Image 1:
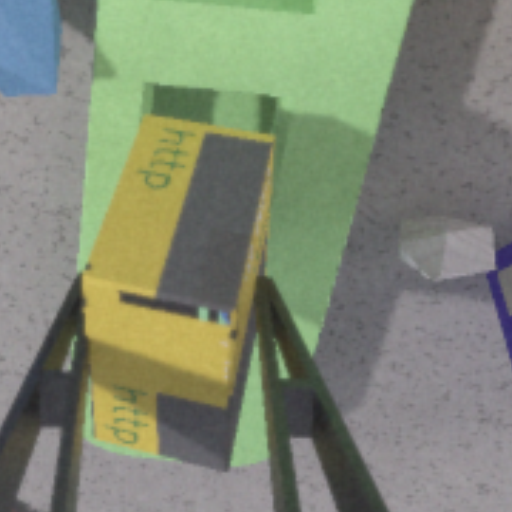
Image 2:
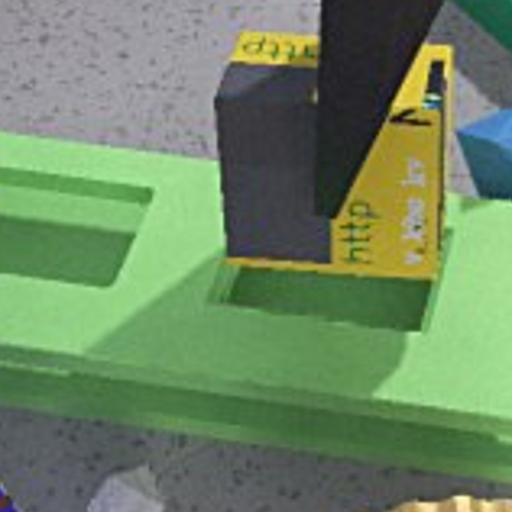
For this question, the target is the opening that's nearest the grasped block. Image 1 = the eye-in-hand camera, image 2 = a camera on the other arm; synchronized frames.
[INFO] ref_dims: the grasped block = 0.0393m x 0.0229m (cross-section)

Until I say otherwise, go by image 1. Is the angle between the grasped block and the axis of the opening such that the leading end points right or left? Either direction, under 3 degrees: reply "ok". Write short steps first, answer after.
Leading end at (207, 203)
30 mm back along its center line: (170, 335)
If it were straight, that would be at (208, 343)
The difference has a component of 38.0 px left
At about 6.26 px/mm, that's 38.0 / 6.26 = 6.1 mm
Its rear end leans asin(6.1 / 30) = 12° that way, so its leading end points right
=> right
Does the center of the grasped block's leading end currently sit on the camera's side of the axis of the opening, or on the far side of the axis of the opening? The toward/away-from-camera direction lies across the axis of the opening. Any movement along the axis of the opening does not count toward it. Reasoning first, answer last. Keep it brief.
Image 1: leading end at (207, 203), opening at (205, 176)
Image 2: leading end at (340, 237), opening at (333, 265)
Let g be the gap along the axis, d the offset away from image 1's camera, and s the offset to the right in image 1
s ≈ 0.4 mm
In image 1 it looks 5.0 mm out along the axis: 0.71 g + 0.71 d = 5.0
In image 2 it looks 2.1 mm across the axis (right is positive): -0.98 d - 0.21 s = 2.1
Solving: g = 9.3 mm, d = -2.2 mm
=> camera's side
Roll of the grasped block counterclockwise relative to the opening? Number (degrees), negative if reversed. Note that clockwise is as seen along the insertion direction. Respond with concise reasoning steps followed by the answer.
Across its leading end, its midline runs from (150, 193) to (266, 214)
Matched to the opening, that would run from (150, 188) to (265, 219)
So it's rolled about 6° counterclockwise
=> 6
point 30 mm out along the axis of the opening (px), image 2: (321, 163)
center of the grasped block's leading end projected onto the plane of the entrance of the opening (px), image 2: (344, 267)
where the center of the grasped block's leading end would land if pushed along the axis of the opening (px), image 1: (207, 167)
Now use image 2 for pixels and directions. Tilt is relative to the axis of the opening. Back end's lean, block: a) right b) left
a
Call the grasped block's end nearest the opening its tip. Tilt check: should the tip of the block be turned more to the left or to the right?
right
